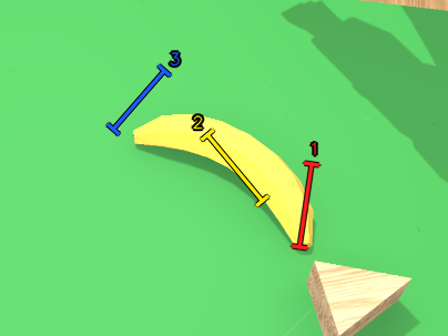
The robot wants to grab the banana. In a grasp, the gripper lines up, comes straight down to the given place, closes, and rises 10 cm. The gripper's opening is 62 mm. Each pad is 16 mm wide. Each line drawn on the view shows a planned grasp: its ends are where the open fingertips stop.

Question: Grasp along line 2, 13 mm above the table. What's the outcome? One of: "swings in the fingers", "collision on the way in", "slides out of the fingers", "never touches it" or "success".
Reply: collision on the way in
